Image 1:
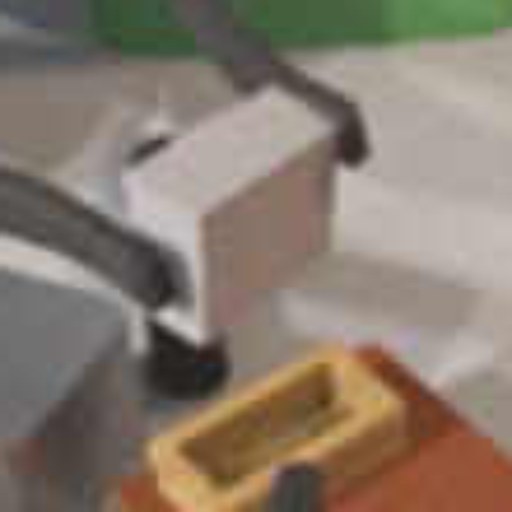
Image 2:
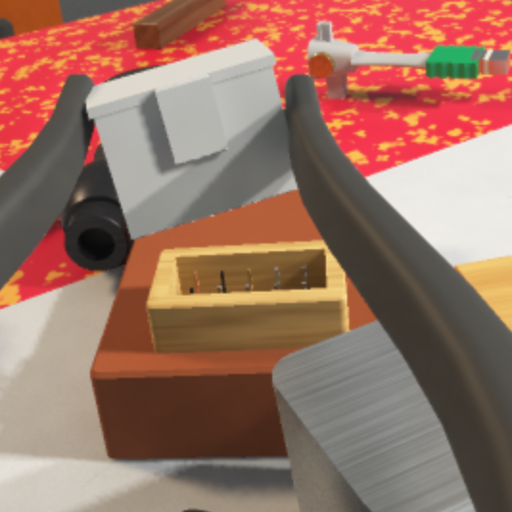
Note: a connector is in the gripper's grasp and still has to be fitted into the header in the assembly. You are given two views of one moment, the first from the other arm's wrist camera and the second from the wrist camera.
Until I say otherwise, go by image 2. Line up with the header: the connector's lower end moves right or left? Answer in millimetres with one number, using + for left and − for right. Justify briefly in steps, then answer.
Bottom at (211, 200), header at (247, 271)
Gap along the axis ≈ 24.0 mm
Pushed straight in, it lands at (226, 304)
Its miss has a component of 24.8 px left
Scale that way ≈ 4.79 px/mm
Offset = 24.8 / 4.79 = 5.2 mm
Answer: -5.2
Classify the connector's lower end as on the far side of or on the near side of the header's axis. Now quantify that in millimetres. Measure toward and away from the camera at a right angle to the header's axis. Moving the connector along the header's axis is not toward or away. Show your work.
Image 2: bottom at (211, 200), header at (247, 271)
Image 1: bottom at (237, 280), header at (276, 424)
Let g be the gap along the axis, d the offset away from image 2's camera, and s the offset to the right in image 2
s ≈ -5.2 mm
In image 2 it looks 14.2 mm out along the axis: 0.84 g + 0.54 d + 0.01 s = 14.2
In image 1 it looks 25.2 mm out along the axis: 0.69 g - 0.59 d - 0.41 s = 25.2
Solving: g = 24.0 mm, d = -11.0 mm
Answer: near side, 11.0 mm
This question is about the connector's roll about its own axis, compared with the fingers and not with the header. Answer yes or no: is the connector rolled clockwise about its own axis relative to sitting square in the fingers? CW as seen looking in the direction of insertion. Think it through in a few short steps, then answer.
Across its bottom, its midline runs from (129, 225) to (293, 175)
Square in the fingers, that would run from (129, 219) to (295, 180)
So it's rolled about 10° counterclockwise
Answer: no
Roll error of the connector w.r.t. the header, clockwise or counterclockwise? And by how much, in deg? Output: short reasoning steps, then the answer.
Across its bottom, its midline runs from (129, 225) to (293, 175)
Matched to the header, that would run from (131, 215) to (295, 184)
So it's rolled about 16° counterclockwise
Answer: counterclockwise, 16°
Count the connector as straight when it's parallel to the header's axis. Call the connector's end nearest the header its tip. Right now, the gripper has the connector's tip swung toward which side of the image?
Right
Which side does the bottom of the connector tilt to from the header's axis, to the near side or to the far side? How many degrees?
near side, 5°
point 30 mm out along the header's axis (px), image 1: (252, 297)
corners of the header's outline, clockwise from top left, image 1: (173, 445), (328, 358), (377, 403), (220, 495)
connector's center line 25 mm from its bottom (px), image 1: (237, 155)
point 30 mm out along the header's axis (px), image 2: (231, 145)
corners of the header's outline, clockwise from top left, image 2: (175, 256), (325, 248), (327, 288), (165, 296)
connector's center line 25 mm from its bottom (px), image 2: (178, 79)
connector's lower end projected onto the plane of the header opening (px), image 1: (257, 379)
